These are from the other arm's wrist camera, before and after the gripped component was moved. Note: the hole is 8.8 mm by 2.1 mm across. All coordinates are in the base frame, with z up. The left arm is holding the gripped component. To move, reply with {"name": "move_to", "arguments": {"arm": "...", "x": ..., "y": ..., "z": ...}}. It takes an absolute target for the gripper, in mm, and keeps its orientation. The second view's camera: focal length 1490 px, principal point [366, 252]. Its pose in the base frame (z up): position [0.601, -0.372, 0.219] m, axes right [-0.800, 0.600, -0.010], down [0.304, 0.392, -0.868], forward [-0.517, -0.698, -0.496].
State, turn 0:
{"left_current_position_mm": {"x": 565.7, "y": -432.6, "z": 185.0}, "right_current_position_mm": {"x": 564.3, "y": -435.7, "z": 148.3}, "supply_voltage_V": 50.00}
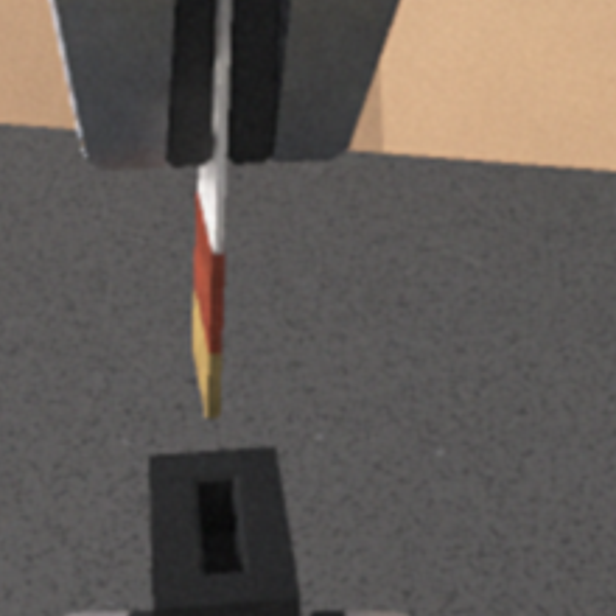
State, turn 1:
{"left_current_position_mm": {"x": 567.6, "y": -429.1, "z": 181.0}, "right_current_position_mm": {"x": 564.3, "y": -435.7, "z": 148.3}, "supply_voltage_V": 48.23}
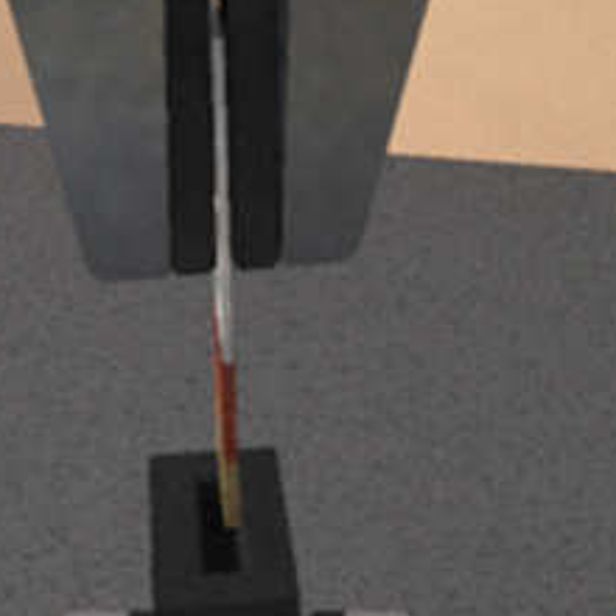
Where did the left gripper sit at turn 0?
{"x": 565.7, "y": -432.6, "z": 185.0}
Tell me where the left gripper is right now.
{"x": 567.6, "y": -429.1, "z": 181.0}
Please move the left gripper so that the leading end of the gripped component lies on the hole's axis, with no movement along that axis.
{"name": "move_to", "arguments": {"arm": "left", "x": 568.1, "y": -429.4, "z": 181.0}}
